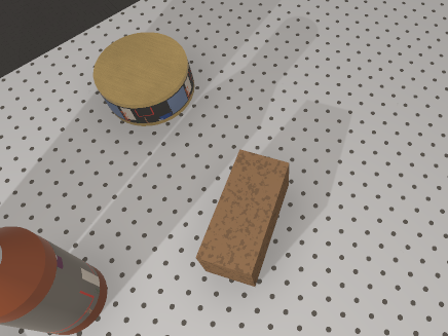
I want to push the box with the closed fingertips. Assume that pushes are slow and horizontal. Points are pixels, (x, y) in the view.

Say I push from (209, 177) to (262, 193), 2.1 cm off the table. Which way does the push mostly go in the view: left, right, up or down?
right

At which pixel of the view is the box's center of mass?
(247, 217)

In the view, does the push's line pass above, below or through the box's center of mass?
Above it

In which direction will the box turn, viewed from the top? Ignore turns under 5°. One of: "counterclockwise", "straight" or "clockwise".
clockwise
